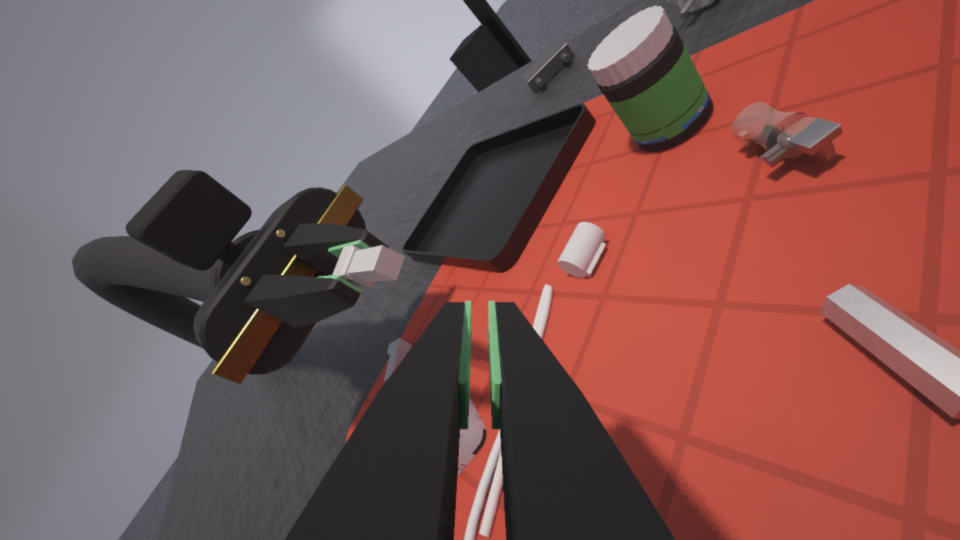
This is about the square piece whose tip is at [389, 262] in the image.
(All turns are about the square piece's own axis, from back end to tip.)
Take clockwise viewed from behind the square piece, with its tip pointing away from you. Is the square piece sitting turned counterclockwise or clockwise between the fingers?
clockwise
